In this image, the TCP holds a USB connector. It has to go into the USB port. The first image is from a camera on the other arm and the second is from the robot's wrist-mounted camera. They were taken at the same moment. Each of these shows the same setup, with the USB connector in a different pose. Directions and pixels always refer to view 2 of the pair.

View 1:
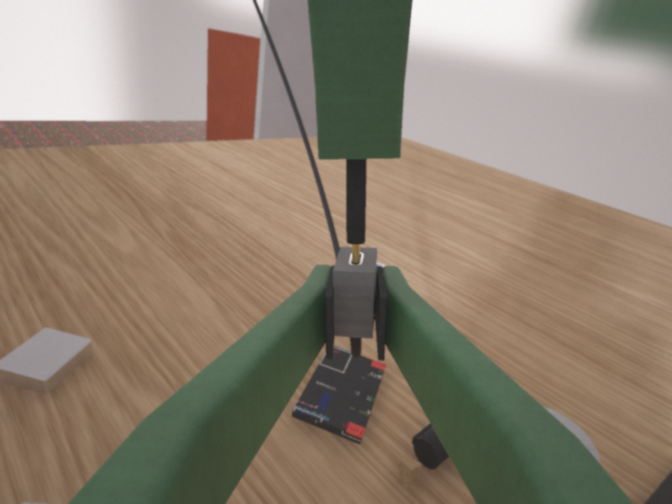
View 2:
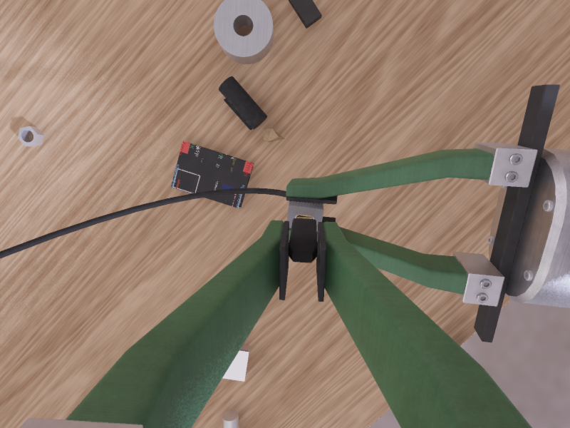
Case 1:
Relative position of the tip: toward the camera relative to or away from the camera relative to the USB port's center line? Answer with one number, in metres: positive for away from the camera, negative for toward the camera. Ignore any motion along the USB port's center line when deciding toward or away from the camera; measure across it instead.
0.000
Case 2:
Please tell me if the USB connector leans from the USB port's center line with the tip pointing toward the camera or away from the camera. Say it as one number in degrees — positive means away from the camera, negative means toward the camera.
0
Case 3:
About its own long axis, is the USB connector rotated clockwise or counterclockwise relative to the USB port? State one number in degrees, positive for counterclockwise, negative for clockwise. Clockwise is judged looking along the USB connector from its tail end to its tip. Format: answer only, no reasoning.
5
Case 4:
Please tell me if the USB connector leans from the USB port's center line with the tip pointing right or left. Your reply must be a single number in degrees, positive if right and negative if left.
1
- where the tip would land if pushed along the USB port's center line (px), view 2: (304, 218)
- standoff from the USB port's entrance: 0.000 m

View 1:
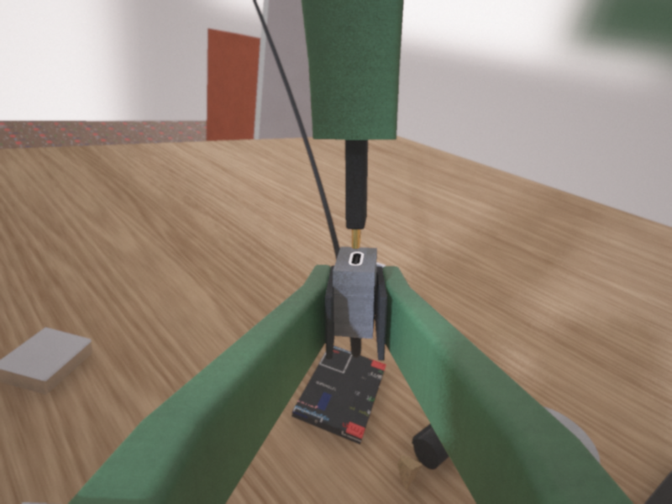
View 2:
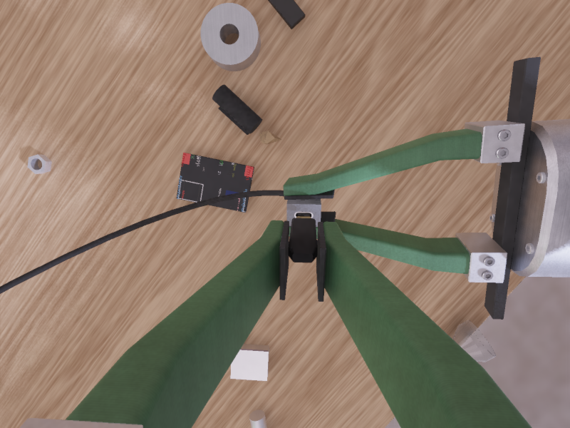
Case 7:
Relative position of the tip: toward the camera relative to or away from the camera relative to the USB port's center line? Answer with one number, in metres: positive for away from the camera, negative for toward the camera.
0.000
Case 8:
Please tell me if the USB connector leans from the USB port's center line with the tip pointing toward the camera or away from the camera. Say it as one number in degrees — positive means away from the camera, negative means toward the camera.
0
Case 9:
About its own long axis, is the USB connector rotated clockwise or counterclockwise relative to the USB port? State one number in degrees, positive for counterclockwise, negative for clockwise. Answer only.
0
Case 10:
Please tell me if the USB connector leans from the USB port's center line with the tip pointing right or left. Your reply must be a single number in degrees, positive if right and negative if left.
0
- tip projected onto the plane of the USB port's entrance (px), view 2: (303, 215)
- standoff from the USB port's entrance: 0.005 m

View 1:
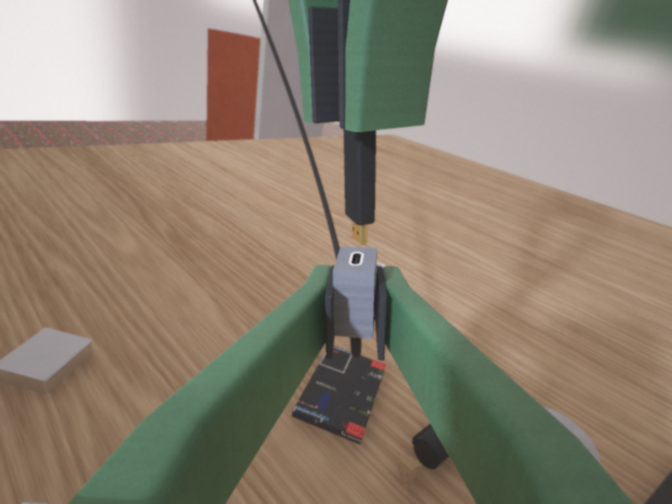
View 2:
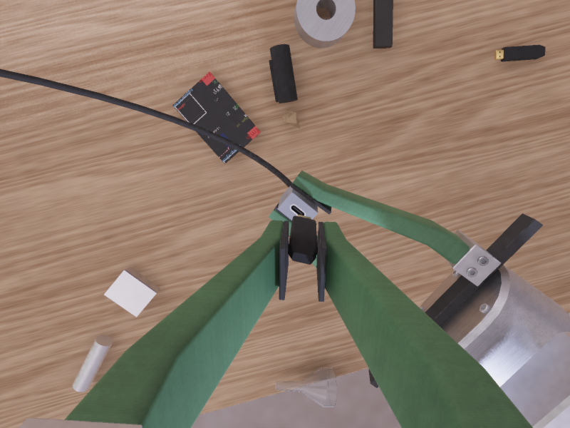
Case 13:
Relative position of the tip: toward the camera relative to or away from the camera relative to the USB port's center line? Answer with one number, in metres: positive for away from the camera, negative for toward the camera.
0.001
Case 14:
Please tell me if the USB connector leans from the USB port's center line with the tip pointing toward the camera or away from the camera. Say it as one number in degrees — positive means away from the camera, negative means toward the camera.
-1
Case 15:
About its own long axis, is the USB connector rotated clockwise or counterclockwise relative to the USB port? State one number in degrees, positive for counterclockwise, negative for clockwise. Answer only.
27
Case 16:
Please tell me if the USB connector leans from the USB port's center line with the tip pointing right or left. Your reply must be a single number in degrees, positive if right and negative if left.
0
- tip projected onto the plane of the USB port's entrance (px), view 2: (303, 213)
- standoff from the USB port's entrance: 0.008 m

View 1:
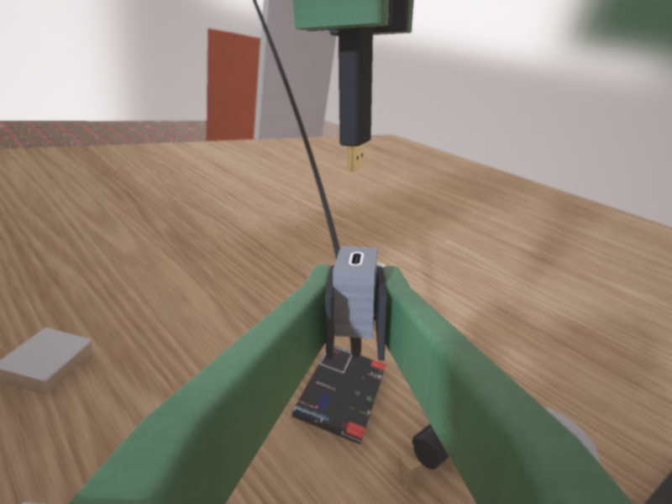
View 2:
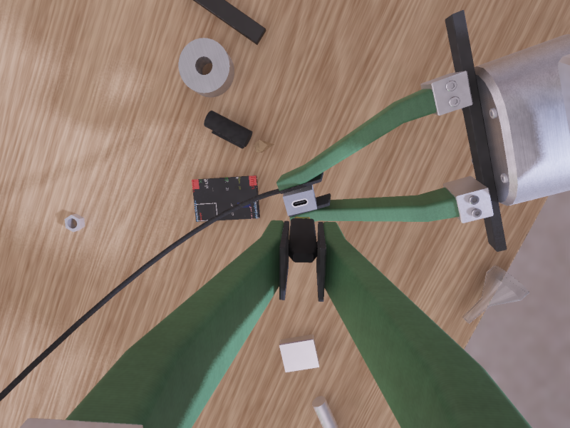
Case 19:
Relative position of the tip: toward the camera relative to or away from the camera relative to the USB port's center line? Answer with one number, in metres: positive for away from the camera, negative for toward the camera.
0.000
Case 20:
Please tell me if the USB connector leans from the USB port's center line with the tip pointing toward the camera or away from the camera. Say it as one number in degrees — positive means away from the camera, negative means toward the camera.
0
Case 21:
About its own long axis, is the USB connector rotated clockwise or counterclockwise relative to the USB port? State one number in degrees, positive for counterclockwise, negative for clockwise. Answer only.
-15
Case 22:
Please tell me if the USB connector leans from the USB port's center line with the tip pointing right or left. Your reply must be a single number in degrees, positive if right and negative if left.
-1
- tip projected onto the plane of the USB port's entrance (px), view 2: (302, 202)
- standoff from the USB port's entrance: 0.029 m
